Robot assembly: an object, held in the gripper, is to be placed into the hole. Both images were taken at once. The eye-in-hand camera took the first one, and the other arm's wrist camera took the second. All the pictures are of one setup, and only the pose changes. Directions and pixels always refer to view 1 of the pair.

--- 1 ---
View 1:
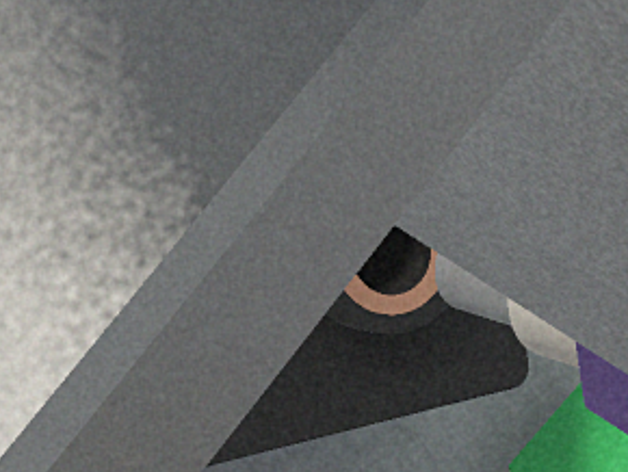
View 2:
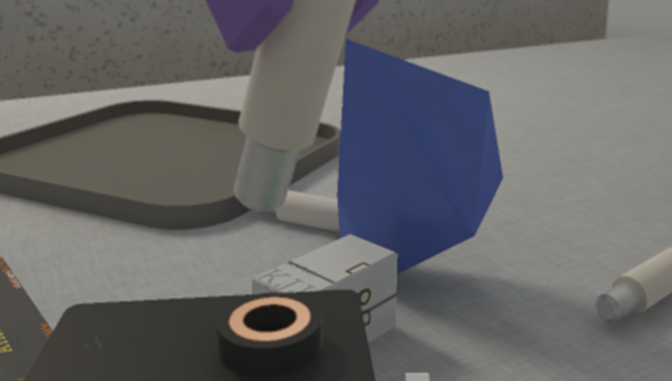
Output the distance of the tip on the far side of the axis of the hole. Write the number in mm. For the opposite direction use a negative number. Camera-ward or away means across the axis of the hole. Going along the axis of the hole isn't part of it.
-2

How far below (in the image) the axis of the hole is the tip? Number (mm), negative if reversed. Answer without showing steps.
1

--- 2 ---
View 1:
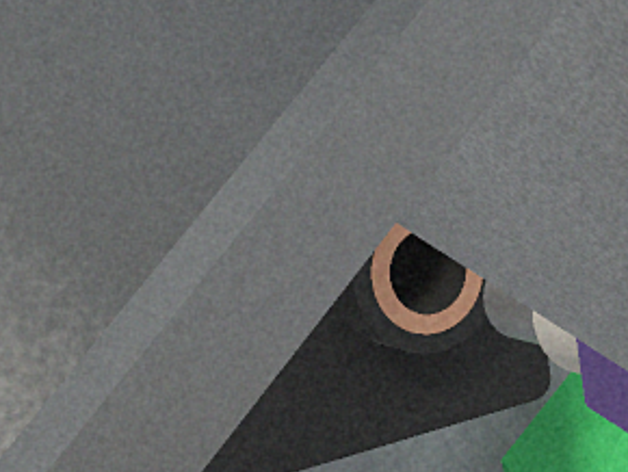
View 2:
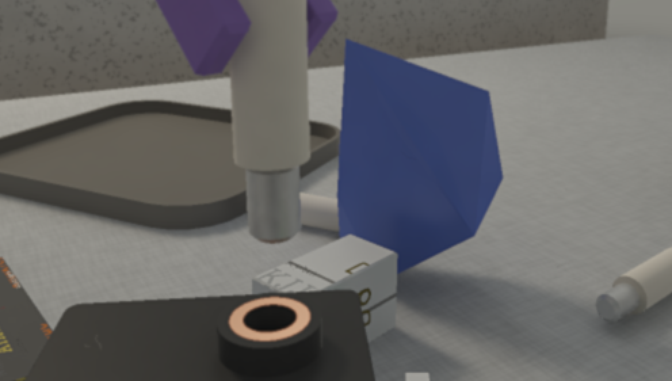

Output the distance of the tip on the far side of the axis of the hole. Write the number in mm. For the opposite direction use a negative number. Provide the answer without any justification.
1

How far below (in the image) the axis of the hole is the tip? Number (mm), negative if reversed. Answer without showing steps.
1

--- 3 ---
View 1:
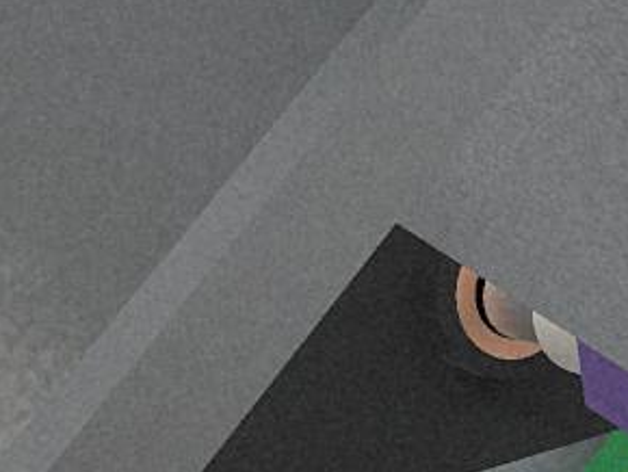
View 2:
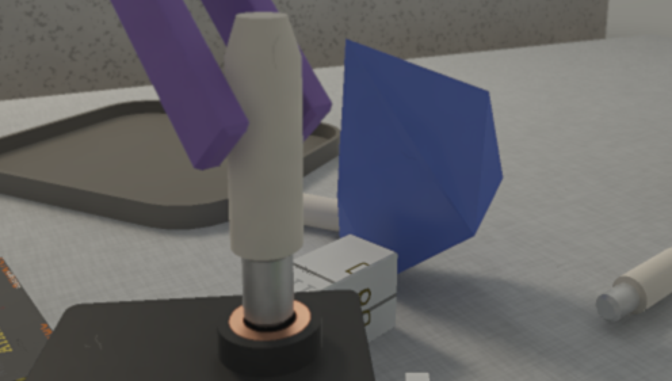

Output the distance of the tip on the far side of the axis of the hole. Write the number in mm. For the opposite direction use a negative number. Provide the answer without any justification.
0

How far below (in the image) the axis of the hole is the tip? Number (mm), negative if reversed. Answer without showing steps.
0

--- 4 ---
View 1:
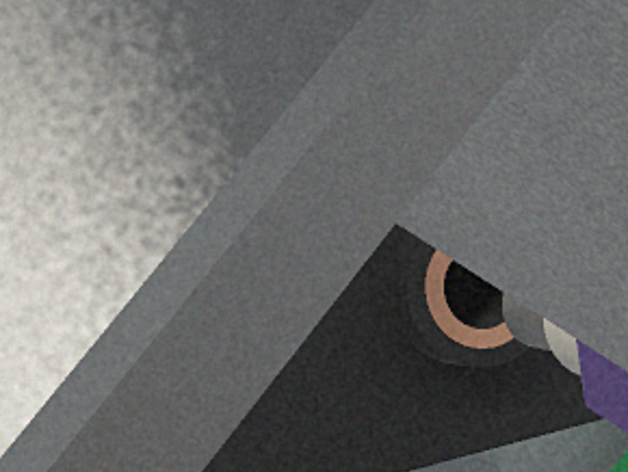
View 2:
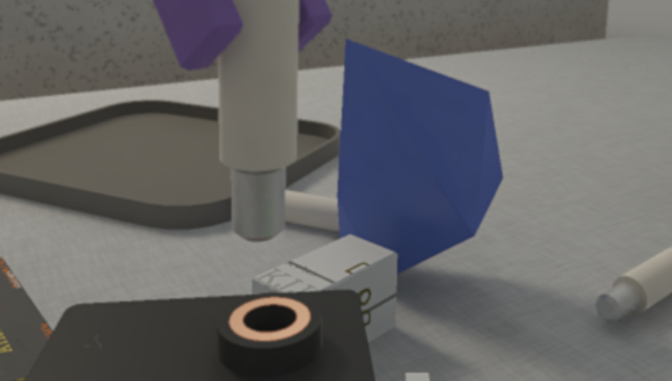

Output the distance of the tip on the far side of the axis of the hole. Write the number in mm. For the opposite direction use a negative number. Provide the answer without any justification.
-1

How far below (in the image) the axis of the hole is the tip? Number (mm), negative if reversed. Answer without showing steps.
2

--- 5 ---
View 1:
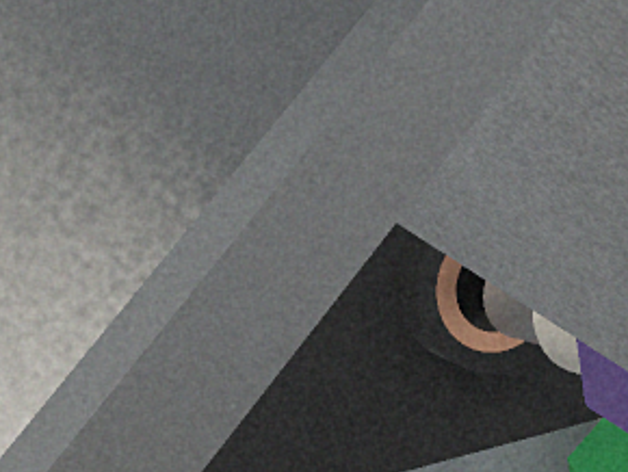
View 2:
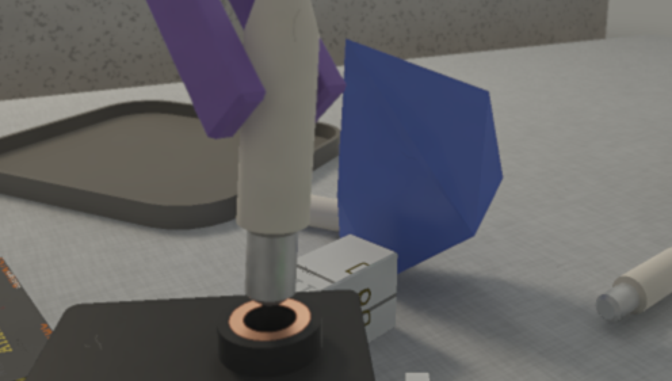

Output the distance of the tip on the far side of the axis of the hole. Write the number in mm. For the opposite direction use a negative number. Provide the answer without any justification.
0

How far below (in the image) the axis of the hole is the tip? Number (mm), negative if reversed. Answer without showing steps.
0
